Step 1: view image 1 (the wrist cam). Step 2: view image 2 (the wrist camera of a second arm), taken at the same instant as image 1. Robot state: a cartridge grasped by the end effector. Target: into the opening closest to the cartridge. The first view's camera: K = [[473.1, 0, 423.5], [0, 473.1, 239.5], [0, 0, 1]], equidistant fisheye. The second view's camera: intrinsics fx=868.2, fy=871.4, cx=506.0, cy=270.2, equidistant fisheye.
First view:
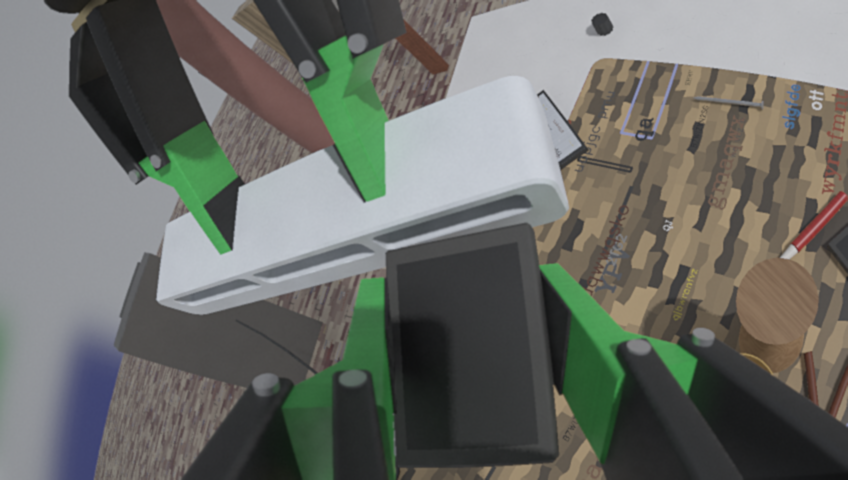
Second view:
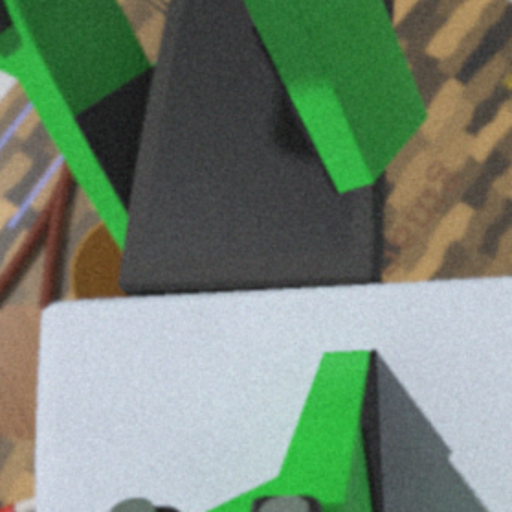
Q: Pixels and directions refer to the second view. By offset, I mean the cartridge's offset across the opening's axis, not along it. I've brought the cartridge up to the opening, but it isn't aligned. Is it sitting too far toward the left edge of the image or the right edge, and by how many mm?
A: The right edge, 1 mm
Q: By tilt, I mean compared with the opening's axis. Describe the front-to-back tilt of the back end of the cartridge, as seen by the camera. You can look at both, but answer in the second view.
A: Leaning away from the camera
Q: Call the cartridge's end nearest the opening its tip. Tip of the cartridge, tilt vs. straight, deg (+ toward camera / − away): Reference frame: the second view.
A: 3°
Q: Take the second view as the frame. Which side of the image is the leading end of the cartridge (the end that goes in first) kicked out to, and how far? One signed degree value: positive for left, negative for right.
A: 4°
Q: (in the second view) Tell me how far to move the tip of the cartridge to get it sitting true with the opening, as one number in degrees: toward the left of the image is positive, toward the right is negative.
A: -4°
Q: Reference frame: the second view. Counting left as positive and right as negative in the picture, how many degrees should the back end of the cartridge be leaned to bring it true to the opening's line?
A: 4°
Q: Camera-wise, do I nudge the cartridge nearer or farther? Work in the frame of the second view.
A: nearer
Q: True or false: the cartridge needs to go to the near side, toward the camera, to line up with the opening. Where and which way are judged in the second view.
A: True
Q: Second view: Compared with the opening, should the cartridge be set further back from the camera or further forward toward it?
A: Further forward
